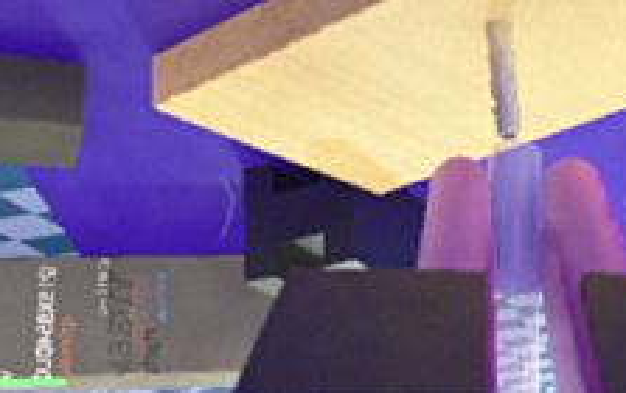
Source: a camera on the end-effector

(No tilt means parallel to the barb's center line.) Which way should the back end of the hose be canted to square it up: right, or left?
It should be canted right.
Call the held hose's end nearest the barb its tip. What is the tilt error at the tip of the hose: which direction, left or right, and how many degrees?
Right, 6°
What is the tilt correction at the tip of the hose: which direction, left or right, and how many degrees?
Left, 6°
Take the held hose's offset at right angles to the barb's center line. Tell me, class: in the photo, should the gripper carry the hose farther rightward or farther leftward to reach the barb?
It should carry it farther leftward.
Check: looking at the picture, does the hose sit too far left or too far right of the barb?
Too far right
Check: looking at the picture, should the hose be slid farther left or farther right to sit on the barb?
Farther left
